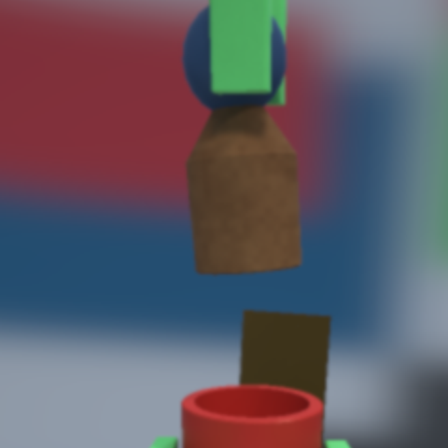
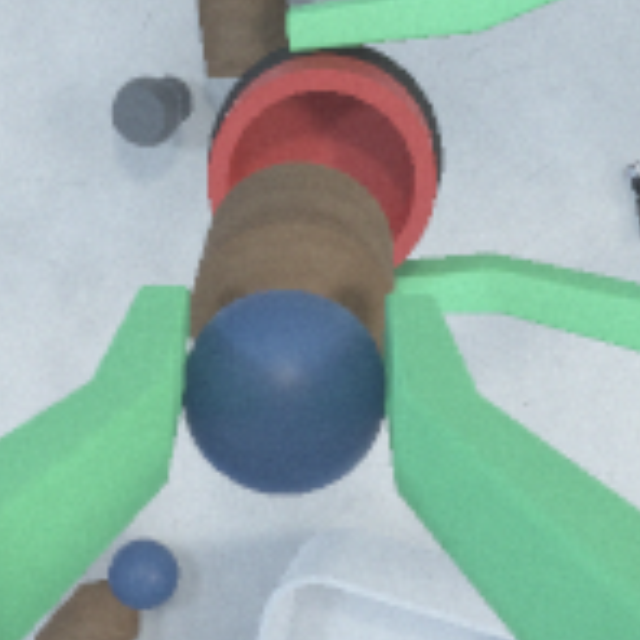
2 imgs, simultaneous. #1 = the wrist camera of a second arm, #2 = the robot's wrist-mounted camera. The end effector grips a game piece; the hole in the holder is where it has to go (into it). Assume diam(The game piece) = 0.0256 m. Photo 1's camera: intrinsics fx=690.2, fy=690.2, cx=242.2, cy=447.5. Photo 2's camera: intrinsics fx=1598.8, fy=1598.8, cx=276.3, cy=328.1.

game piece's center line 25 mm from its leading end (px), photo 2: (291, 322)
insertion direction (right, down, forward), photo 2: [0.06, -0.31, 0.95]
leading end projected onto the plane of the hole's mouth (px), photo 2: (310, 195)
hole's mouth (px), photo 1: (252, 401)
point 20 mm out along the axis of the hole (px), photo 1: (253, 322)
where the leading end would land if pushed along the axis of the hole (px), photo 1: (246, 399)
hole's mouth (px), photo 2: (321, 184)
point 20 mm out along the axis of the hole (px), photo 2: (315, 216)
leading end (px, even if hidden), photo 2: (299, 250)
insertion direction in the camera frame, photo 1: [-0.02, 0.95, 0.32]
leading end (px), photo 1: (248, 268)
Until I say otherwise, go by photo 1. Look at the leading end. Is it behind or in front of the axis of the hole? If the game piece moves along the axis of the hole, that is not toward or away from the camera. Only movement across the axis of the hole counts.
behind
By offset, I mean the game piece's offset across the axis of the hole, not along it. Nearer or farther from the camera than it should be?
farther
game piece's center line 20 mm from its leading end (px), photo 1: (242, 180)
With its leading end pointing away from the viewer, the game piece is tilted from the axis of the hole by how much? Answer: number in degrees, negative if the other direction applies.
0
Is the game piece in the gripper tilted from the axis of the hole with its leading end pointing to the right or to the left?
right
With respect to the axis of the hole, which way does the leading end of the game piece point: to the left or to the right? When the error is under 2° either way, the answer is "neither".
right
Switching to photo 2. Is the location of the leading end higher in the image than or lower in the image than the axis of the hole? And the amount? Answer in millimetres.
1.7 mm lower
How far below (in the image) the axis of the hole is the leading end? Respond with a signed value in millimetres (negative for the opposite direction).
1.7
